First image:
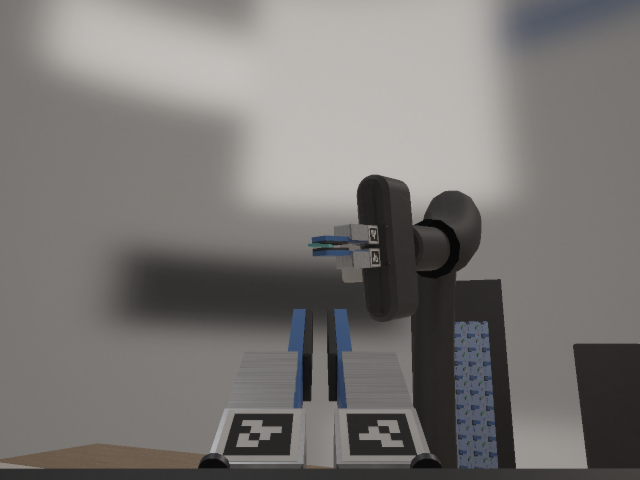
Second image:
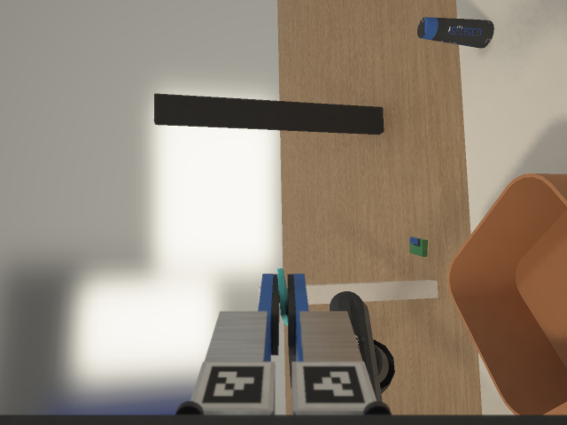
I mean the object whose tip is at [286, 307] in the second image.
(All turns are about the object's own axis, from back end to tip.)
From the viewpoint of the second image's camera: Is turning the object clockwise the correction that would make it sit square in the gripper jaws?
yes

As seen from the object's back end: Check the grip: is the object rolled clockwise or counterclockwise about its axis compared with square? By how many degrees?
counterclockwise, 4°

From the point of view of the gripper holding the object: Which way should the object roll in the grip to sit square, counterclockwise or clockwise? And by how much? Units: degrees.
clockwise, 4°

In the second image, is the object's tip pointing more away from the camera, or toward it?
away

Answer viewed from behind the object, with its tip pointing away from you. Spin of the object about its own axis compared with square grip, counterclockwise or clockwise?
counterclockwise
